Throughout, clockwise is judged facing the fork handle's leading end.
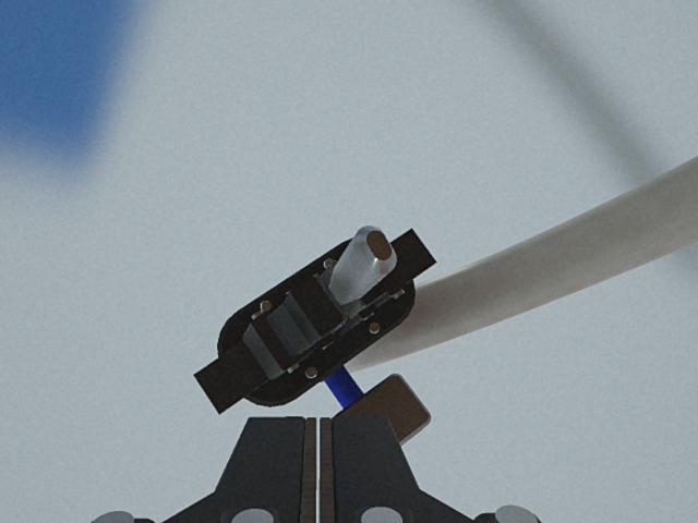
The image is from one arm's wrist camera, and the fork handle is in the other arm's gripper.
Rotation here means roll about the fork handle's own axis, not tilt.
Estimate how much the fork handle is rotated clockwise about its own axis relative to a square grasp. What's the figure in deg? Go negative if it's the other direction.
6
